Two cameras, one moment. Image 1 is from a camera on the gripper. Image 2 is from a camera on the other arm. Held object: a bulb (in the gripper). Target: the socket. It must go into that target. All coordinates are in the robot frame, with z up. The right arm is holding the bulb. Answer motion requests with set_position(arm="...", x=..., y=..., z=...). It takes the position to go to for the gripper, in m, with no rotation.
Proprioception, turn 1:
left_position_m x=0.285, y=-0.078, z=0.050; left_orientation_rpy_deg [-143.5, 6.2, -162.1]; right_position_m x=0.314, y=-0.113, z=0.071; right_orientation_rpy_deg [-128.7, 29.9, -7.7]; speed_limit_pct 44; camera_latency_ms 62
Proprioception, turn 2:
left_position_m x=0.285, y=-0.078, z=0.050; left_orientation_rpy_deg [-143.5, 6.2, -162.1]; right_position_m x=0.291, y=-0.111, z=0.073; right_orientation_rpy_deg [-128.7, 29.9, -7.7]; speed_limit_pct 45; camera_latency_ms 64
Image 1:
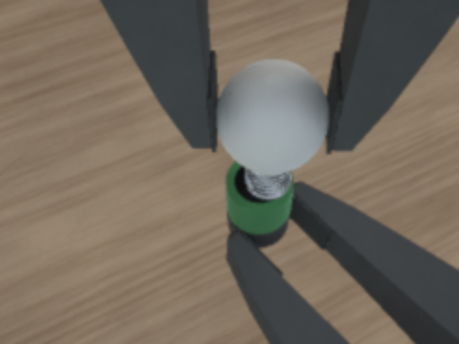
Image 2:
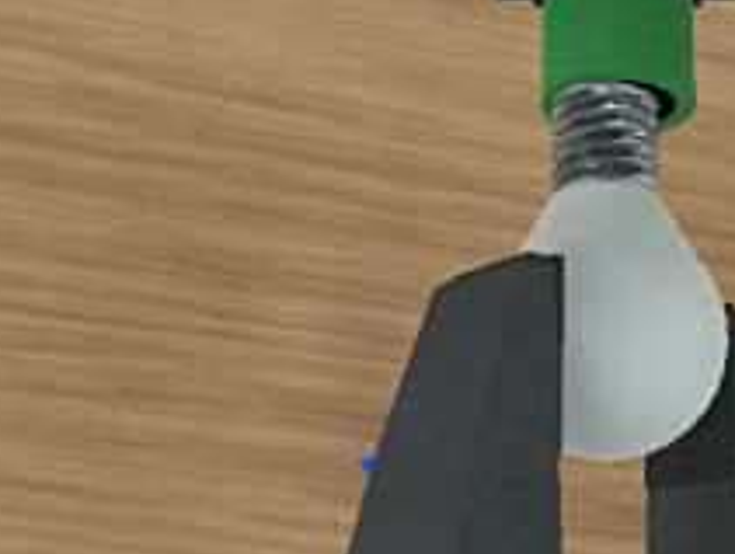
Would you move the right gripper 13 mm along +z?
set_position(arm="right", x=0.291, y=-0.111, z=0.086)
